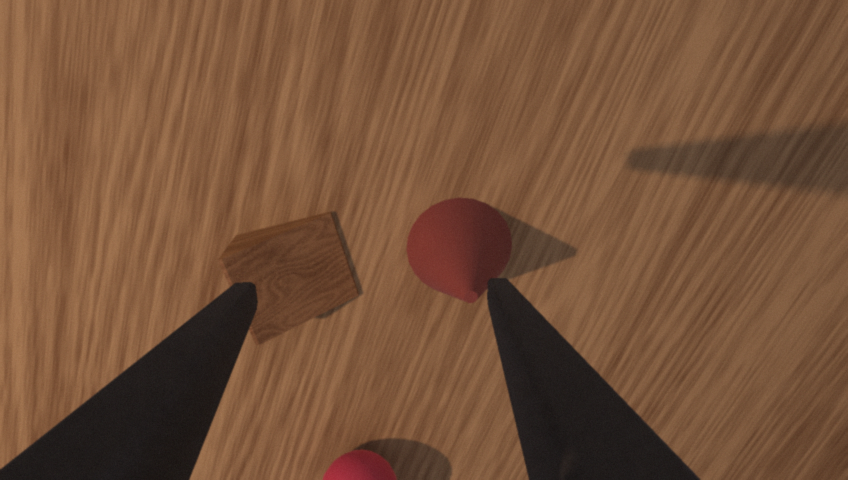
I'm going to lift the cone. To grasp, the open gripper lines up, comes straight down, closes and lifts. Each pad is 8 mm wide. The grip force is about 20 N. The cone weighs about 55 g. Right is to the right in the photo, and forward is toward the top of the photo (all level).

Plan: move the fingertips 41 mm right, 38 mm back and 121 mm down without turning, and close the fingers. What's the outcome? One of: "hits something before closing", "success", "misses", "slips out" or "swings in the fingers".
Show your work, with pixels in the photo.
Open fingertips: (402, 243) and (528, 241)
Their height above the table: 24 mm
Way in: clear.
The fingers overlap it by 21 mm from their tips.
They meet a corner or a slope.
That's too steep for friction to hold.
Answer: slips out

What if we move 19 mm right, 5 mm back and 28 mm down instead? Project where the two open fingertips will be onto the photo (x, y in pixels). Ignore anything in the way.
(335, 266) and (530, 263)

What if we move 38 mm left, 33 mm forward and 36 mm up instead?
(0, 238) and (332, 233)

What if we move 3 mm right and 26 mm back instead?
(277, 370) and (493, 365)

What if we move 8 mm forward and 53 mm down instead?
(289, 205) and (468, 203)

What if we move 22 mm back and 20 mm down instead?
(279, 322) and (476, 319)

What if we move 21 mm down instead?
(273, 261) and (478, 258)

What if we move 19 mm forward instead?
(248, 232) and (490, 229)

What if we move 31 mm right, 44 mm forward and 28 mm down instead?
(365, 120) and (581, 119)
